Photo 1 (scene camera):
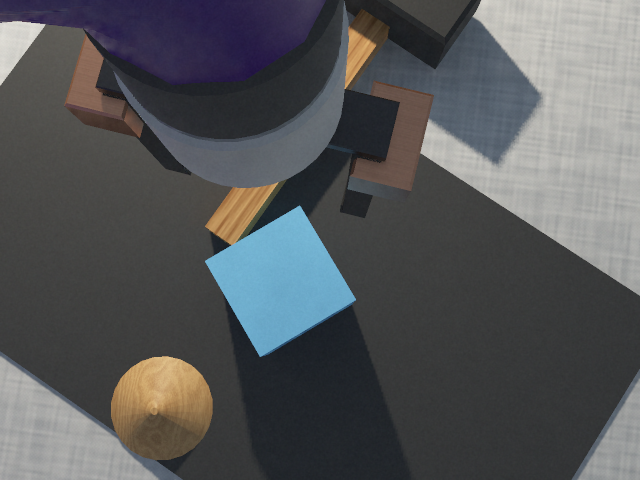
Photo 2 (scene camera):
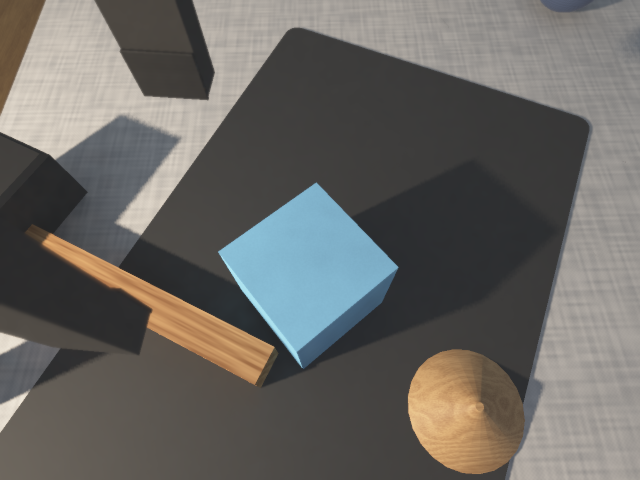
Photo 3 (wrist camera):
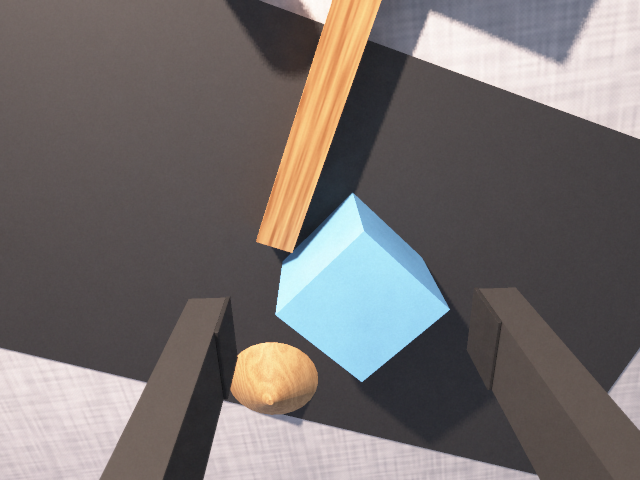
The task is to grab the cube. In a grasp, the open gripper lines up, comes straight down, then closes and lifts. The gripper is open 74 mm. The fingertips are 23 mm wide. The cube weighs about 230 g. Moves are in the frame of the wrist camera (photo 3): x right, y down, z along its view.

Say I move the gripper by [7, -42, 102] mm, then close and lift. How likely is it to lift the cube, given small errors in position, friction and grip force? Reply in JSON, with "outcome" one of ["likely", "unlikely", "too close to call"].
{"outcome": "unlikely"}
